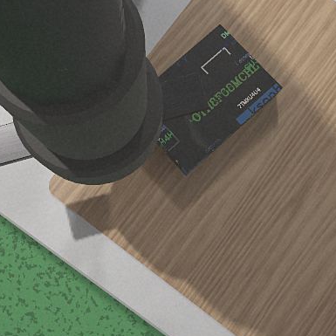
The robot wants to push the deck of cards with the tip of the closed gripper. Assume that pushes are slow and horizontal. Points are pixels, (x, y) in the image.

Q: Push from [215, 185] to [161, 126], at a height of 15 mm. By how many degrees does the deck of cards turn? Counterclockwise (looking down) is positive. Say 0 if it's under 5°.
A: -39
